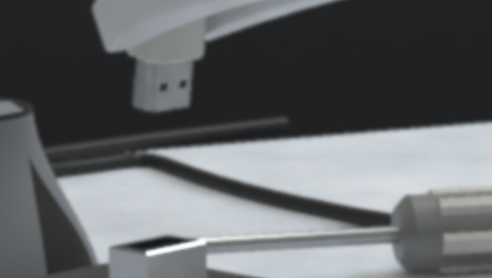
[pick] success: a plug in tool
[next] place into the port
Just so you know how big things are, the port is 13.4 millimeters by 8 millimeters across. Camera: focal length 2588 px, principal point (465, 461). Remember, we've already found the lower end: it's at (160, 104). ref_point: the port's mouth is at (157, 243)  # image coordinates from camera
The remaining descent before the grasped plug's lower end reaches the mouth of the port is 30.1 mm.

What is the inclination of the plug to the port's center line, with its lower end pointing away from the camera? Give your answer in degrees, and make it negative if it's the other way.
10
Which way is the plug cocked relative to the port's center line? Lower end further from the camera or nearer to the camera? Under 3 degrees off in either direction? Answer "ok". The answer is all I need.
Further
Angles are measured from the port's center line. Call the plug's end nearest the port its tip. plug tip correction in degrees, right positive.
7
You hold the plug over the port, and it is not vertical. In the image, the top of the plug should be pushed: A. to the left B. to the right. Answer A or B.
A
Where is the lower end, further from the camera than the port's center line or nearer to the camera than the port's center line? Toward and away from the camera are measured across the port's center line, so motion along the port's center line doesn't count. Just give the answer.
Further
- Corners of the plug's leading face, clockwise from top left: (127, 103), (172, 96), (193, 105), (149, 113)
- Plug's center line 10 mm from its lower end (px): (164, 60)
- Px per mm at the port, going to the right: 4.6
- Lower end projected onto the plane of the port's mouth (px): (166, 239)
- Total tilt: 12 degrees
